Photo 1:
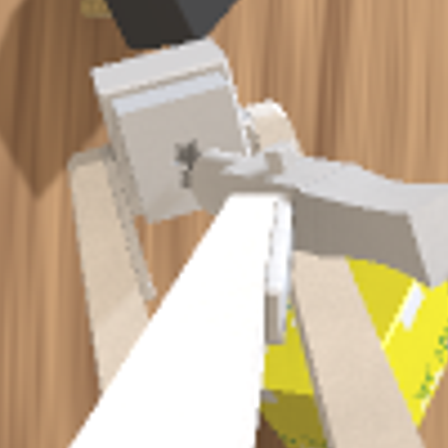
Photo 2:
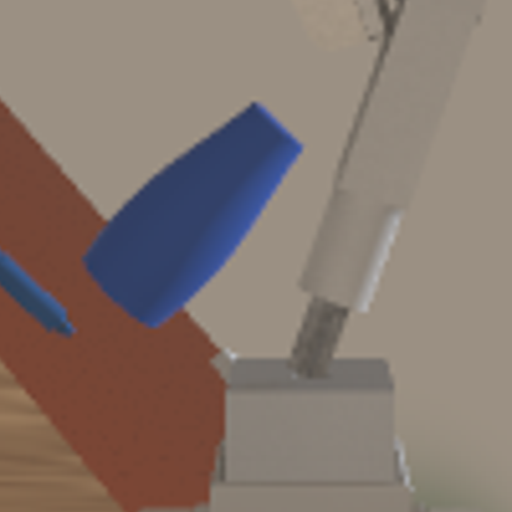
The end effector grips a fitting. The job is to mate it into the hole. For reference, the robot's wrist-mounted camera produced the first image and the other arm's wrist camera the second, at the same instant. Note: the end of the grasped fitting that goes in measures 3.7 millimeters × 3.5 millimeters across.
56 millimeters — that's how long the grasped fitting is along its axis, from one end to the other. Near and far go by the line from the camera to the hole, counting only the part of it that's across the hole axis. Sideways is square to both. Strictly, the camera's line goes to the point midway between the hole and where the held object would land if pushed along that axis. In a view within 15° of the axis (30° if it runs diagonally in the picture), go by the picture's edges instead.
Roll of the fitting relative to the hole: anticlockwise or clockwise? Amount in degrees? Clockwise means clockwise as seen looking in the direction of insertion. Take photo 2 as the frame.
Unclear from this view: somewhere between 26° clockwise and 13° anticlockwise. A closer look or another angle would help.
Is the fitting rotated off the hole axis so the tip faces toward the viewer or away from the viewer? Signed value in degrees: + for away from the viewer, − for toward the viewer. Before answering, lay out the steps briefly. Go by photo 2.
If it were straight, the fitting would be seen about 78° from end-on
It's seen about 83° from end-on
Its tail end leans 83 - 78 = 5° away from the viewer, so its tip points toward the viewer
Answer: -5
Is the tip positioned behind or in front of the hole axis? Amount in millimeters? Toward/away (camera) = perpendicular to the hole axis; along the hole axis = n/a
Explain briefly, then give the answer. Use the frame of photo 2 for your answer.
Photo 2: tip at (304, 372), hole at (310, 374)
Photo 1: tip at (190, 176), hole at (188, 155)
Let g be the gap along the axis, d the offset away from photo 2's camera, and s the offset to the right in photo 2
s ≈ -0.5 mm
In photo 2 it looks 0.2 mm out along the axis: 0.98 g + 0.21 d = 0.2
In photo 1 it looks 2.6 mm out along the axis: 0.3 g - 0.93 d + 0.2 s = 2.6
Solving: g = 0.8 mm, d = -2.7 mm
Answer: In front, 2.7 mm
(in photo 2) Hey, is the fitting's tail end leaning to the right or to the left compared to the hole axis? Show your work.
Tip at (304, 372)
30 mm back along its center line: (416, 63)
If it were straight, that would be at (304, 43)
The difference has a component of 112.9 px to the right
At about 11.06 px/mm, that's 112.9 / 11.06 = 10.2 mm
Its tail end leans asin(10.2 / 30) = 20° that way, so its tip points to the left
Answer: Right
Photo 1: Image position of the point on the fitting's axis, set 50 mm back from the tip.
(415, 228)
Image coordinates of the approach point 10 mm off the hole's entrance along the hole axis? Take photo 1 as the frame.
(199, 176)
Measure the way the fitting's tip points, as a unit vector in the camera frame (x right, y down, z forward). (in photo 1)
[-0.57, 0.06, 0.82]
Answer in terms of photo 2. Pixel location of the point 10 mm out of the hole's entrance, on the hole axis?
(310, 268)
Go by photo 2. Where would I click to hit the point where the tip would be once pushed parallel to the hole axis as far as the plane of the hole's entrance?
(304, 380)
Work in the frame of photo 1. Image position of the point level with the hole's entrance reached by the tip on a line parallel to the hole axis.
(189, 175)
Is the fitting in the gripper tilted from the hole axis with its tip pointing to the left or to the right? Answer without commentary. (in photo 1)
Left
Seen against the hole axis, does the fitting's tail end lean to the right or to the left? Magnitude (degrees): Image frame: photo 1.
Right, 20°
